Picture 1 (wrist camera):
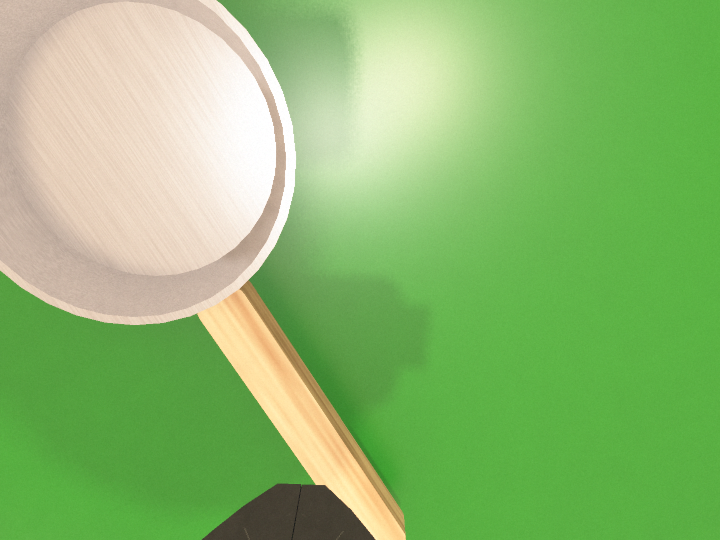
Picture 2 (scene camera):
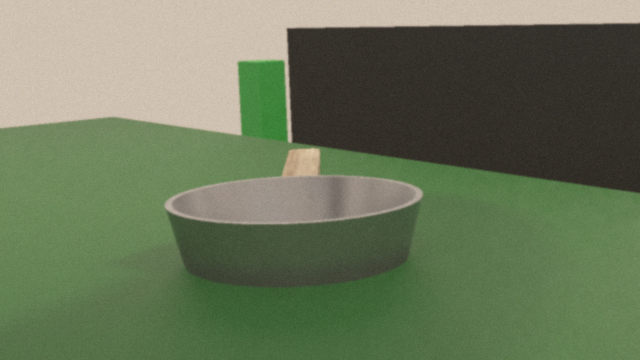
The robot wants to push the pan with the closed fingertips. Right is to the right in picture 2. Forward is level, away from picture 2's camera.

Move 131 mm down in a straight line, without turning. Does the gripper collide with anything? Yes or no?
No
